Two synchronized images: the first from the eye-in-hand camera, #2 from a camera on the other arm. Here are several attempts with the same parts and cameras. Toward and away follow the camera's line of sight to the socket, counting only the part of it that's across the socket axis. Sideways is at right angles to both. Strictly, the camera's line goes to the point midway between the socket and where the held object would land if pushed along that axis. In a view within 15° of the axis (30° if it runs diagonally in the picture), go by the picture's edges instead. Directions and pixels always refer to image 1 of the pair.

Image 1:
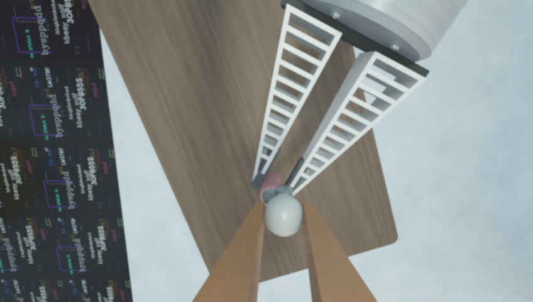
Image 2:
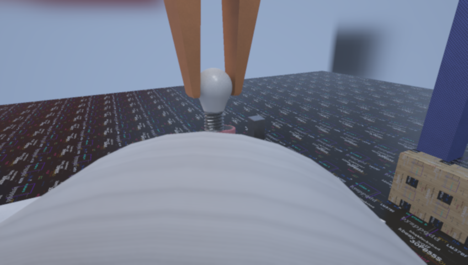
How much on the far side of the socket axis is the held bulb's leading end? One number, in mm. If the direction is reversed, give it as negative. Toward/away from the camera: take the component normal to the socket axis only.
-3.6
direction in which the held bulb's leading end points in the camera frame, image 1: [0.06, -0.30, 0.95]

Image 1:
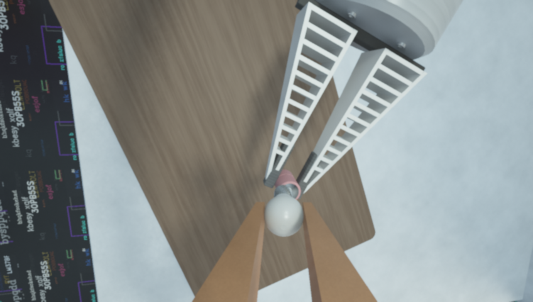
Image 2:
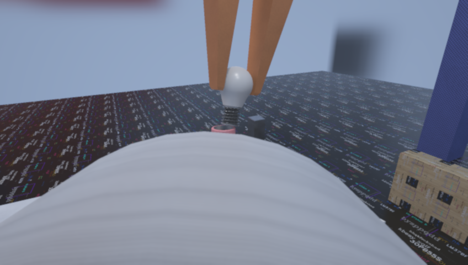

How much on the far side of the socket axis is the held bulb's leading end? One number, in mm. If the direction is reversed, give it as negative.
-2.3
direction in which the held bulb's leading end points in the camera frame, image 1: [0.06, -0.31, 0.95]

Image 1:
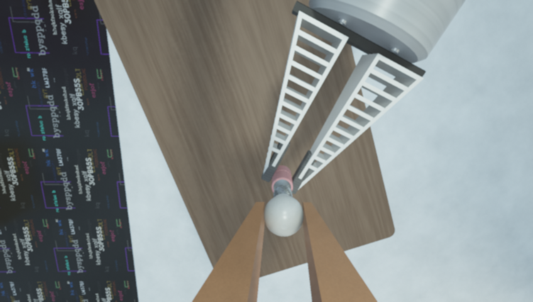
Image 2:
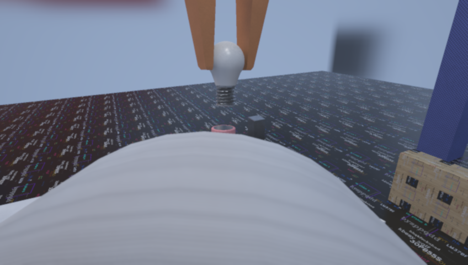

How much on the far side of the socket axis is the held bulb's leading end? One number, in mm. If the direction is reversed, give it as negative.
-3.6
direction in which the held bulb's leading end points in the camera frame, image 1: [0.05, -0.30, 0.95]

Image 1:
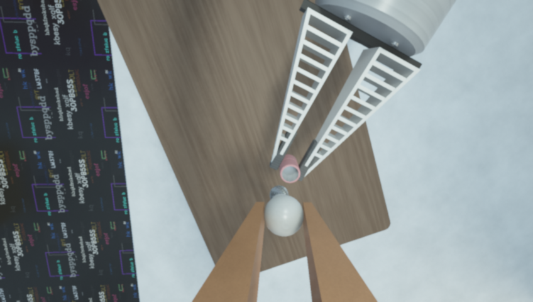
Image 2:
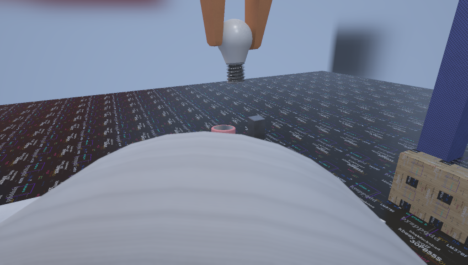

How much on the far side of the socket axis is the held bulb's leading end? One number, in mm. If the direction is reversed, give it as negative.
0.2
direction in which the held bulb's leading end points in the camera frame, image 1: [-0.05, -0.29, 0.96]

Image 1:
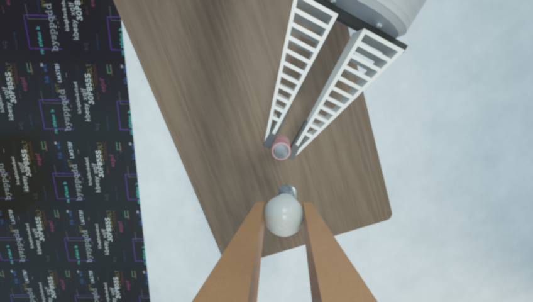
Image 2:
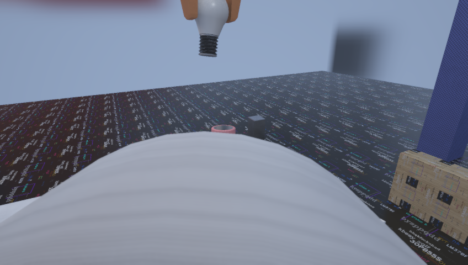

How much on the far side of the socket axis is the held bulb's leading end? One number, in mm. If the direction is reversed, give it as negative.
13.0
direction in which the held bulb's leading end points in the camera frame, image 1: [0.17, -0.32, 0.93]
